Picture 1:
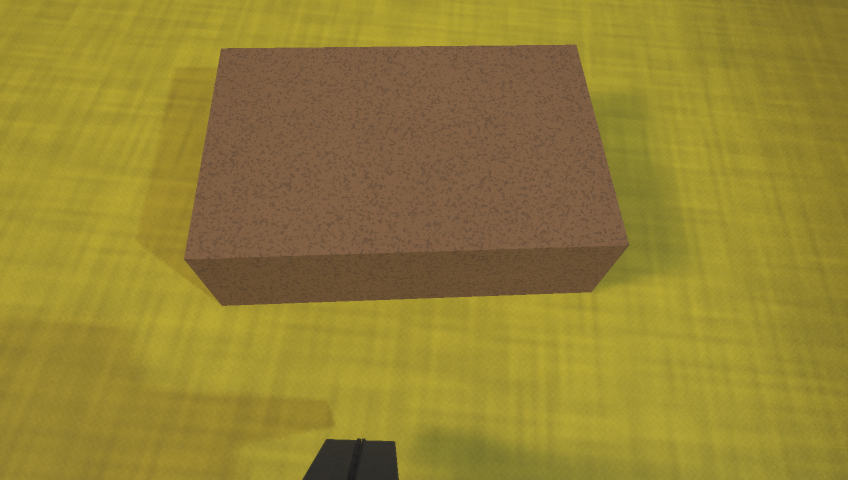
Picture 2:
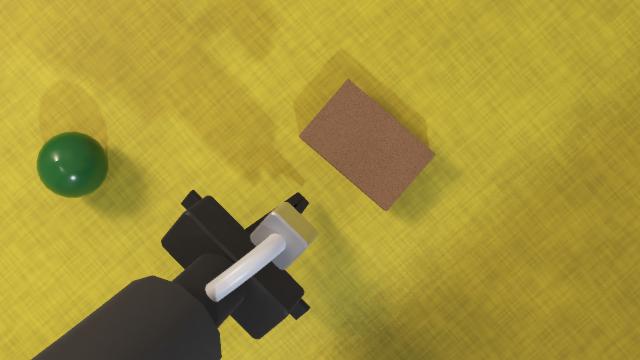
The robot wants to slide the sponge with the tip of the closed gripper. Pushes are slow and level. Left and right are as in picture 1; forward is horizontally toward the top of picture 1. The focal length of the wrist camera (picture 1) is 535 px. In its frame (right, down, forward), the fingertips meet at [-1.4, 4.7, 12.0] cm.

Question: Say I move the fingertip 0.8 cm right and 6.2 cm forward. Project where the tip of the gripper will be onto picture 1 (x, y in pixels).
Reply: [401, 212]

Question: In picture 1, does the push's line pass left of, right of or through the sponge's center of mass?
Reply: Through it

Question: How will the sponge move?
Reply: It slides along with almost no turn.
